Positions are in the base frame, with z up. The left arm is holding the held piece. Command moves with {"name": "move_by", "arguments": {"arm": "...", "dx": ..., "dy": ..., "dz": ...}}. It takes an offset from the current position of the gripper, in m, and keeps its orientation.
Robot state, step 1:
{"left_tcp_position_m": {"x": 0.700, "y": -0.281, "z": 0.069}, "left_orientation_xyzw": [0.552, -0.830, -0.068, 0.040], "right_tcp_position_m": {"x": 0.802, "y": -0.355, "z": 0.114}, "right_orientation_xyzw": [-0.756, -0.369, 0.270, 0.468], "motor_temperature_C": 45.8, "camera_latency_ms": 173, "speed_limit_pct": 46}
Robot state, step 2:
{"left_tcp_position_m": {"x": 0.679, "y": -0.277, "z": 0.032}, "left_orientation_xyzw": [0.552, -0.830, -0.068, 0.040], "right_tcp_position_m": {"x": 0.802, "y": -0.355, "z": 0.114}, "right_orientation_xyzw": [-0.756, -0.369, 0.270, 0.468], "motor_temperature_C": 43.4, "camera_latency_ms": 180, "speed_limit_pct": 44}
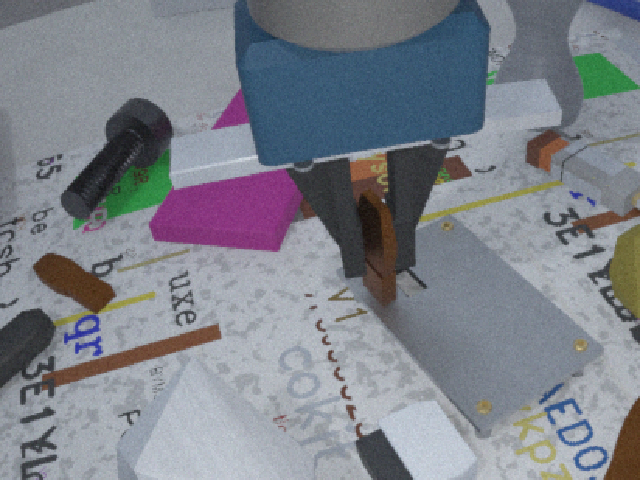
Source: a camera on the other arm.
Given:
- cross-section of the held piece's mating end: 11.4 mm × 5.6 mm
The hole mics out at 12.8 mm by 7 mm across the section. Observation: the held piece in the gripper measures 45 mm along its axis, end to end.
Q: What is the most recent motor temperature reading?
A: 43.4 C
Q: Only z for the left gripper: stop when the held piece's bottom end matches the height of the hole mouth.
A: {"name": "move_by", "arguments": {"arm": "left", "dx": 0.000, "dy": 0.000, "dz": -0.001}}
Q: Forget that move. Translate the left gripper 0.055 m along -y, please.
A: {"name": "move_by", "arguments": {"arm": "left", "dx": 0.000, "dy": -0.055, "dz": 0.000}}
